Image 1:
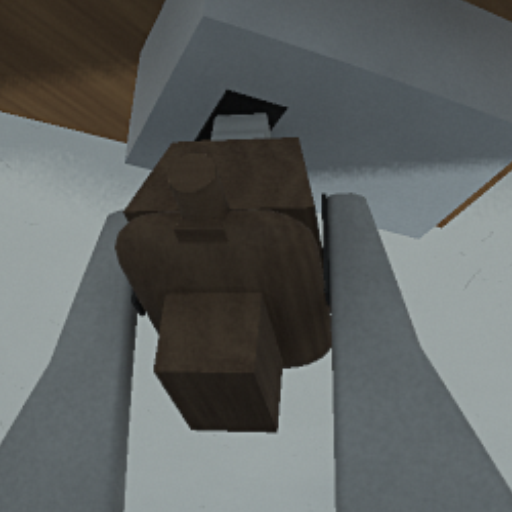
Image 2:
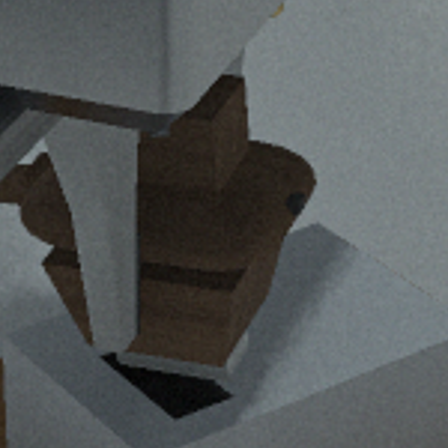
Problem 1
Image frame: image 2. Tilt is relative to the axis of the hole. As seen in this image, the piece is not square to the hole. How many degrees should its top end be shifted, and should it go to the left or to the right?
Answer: 5 degrees, to the right
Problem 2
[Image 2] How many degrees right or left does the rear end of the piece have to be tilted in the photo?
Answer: 5° right.
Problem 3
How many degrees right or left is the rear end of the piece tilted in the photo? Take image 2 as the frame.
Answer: 5° left.
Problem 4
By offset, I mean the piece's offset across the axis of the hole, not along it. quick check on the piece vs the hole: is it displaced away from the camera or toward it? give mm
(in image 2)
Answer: away from the camera, 1.6 mm
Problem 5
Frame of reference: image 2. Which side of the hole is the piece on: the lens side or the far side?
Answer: the far side
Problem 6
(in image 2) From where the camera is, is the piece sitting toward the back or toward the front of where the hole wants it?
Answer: back
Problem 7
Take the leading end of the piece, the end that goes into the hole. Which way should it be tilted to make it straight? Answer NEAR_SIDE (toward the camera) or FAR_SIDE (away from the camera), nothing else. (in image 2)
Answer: NEAR_SIDE
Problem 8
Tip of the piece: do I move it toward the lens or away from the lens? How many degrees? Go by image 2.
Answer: Toward the lens, 2°
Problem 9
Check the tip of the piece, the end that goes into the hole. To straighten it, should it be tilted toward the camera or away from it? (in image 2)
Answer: Toward the camera
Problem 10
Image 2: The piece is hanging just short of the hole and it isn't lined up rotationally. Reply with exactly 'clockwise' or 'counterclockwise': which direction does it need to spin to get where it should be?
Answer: clockwise
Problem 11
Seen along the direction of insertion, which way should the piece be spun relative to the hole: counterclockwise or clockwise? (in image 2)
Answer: It should be spun clockwise.
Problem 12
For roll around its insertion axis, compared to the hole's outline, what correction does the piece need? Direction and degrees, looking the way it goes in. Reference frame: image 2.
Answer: Clockwise 33°
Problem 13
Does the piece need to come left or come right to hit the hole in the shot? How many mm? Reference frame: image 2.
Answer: Left, 2.3 mm
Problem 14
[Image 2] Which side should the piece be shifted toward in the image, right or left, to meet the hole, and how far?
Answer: Left, 2.3 mm
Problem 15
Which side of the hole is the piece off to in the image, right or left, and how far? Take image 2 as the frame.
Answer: Right, 2.3 mm
